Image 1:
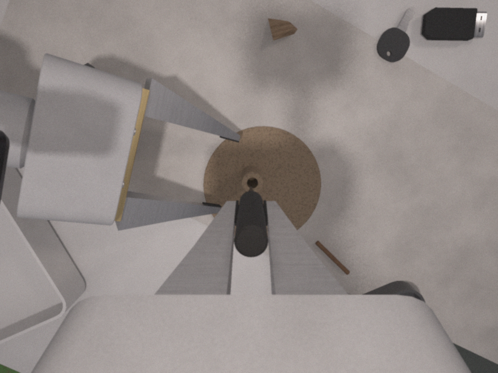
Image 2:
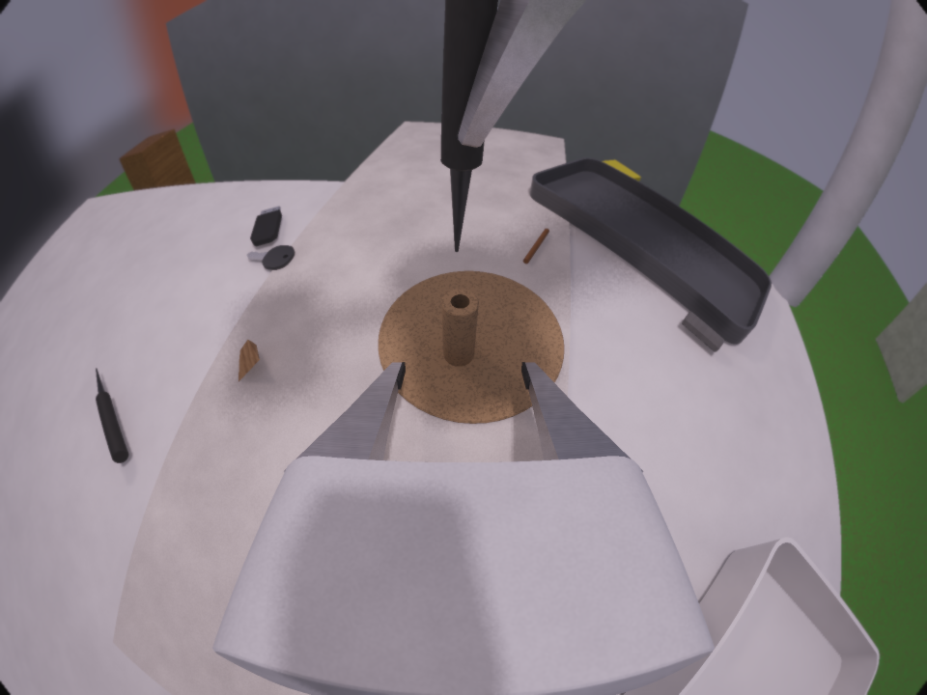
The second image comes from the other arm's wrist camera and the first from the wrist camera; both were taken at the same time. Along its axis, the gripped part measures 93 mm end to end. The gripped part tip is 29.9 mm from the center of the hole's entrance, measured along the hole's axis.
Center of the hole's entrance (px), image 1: (252, 183)
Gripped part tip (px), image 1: (251, 187)
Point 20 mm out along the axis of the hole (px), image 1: (253, 188)
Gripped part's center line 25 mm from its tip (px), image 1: (251, 197)
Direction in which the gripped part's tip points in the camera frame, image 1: [0.00, -0.21, 0.98]
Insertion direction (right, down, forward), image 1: [-0.03, -0.19, 0.98]
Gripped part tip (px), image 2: (456, 250)
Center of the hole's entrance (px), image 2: (460, 301)
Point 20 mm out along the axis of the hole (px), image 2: (461, 266)
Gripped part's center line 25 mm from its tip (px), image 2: (459, 192)
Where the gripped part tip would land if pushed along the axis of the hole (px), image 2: (455, 305)
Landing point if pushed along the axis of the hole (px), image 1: (249, 179)
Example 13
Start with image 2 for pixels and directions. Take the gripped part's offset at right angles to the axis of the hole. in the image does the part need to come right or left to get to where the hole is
right
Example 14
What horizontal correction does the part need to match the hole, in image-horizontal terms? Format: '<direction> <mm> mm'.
right 1.8 mm
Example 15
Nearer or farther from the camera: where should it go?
farther
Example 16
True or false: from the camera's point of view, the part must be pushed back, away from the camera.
True
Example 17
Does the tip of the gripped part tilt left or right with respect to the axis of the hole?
Left
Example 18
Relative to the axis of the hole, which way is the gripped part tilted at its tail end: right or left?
Right
